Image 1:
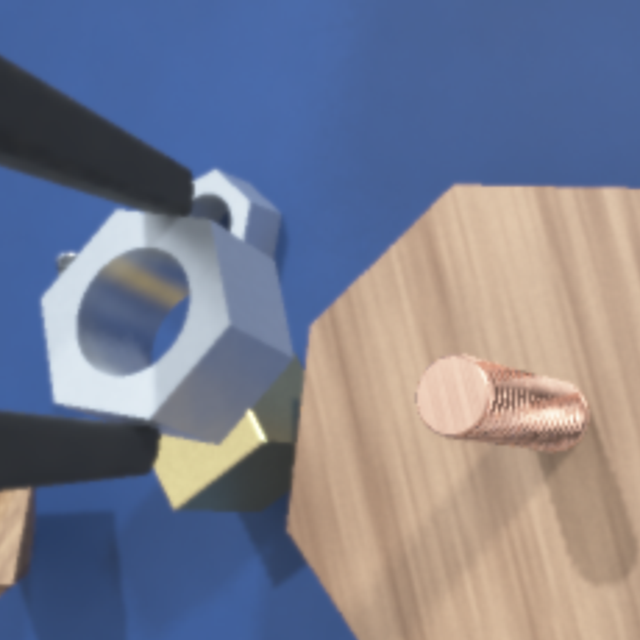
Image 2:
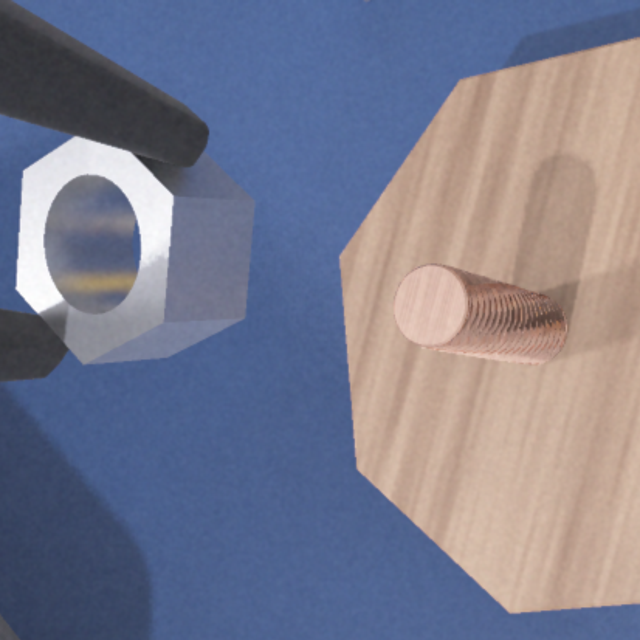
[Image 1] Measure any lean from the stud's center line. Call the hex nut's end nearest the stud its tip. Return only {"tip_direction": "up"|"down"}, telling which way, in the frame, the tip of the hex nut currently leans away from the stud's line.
{"tip_direction": "down"}
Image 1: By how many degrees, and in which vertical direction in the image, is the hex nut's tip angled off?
10° down
